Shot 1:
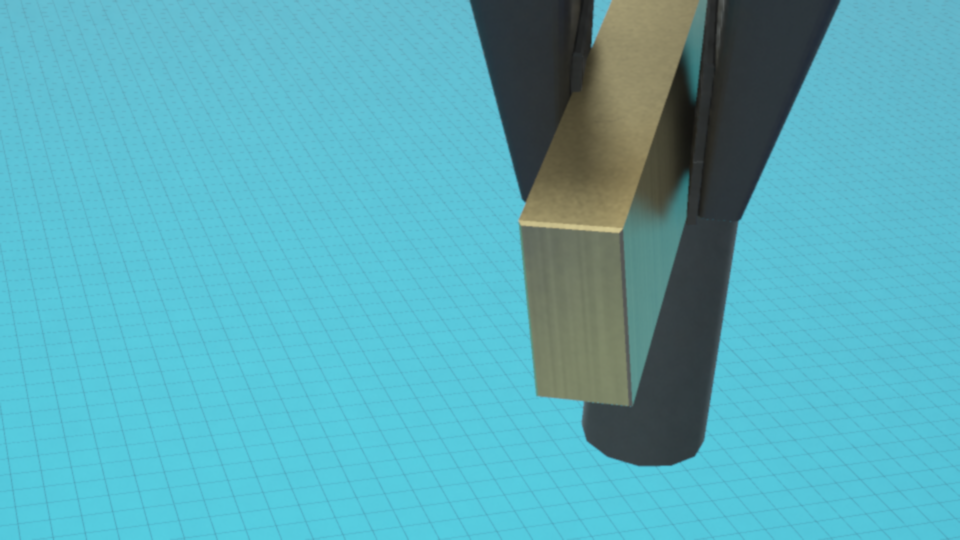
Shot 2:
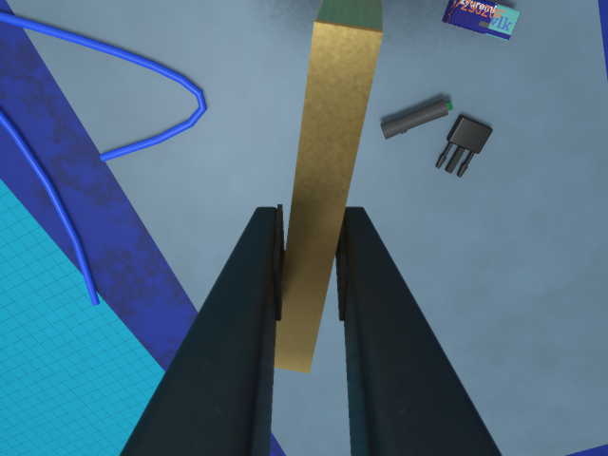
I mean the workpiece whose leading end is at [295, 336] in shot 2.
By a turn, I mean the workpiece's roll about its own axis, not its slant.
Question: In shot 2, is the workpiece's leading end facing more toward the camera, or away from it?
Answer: Away

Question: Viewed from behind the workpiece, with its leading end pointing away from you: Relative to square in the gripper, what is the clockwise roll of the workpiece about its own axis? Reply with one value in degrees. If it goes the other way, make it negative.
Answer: 6
